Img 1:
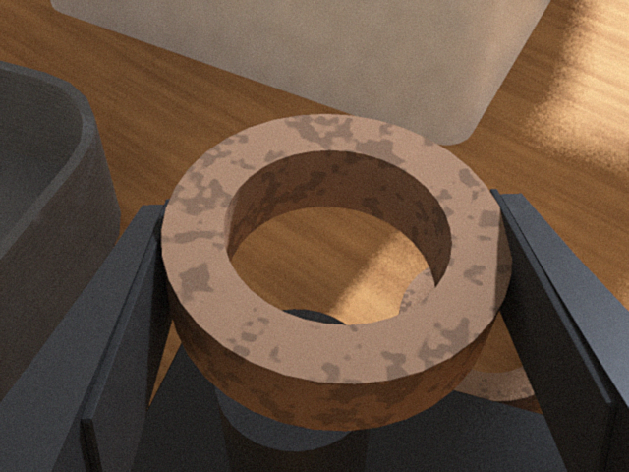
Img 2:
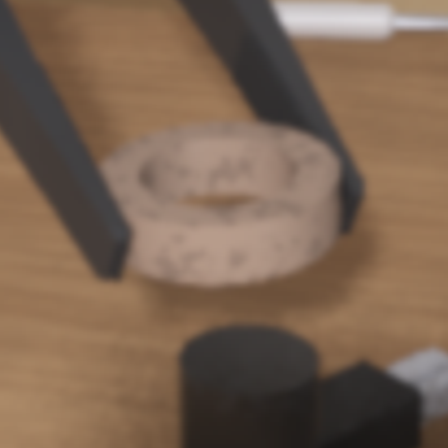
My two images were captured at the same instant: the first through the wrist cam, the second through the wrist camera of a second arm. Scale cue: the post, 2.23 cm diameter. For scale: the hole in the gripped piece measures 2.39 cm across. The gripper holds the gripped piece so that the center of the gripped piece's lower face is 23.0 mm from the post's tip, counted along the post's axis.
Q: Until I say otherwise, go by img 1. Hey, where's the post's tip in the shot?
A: [295, 375]
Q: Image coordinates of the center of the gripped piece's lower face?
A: [331, 284]
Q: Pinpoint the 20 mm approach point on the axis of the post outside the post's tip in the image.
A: [293, 289]
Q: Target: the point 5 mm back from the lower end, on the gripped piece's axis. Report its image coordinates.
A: [334, 256]
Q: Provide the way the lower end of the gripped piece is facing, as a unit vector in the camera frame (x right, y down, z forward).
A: [-0.06, 0.65, 0.76]
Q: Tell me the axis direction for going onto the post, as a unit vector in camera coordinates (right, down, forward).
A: [-0.01, 0.65, 0.76]
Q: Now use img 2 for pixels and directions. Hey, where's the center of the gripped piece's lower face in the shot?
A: [220, 227]
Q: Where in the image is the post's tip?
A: [249, 357]
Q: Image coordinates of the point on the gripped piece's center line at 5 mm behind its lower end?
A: [219, 198]
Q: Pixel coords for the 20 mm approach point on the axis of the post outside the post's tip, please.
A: [250, 244]
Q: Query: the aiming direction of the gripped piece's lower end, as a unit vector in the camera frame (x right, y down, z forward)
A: [0.08, 0.92, 0.39]
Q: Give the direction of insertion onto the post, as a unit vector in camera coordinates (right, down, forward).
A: [0.04, 0.93, 0.38]
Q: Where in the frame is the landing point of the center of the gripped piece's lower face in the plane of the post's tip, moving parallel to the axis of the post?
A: [220, 359]
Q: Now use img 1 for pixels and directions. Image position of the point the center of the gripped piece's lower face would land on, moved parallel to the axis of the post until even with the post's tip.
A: [327, 385]
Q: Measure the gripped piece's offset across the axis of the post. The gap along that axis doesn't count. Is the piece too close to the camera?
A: Yes.
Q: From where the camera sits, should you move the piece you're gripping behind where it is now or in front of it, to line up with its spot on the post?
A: Behind
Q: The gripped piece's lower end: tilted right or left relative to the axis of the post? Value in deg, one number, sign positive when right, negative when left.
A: -3
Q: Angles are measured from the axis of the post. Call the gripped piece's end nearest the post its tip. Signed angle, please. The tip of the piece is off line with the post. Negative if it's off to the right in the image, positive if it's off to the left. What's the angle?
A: 3°
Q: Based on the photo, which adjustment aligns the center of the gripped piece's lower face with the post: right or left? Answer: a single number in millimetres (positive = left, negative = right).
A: +4.3
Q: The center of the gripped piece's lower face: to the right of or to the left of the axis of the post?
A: Right
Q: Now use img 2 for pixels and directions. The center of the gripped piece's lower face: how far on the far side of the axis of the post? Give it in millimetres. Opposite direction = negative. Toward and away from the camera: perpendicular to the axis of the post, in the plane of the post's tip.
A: -0.6
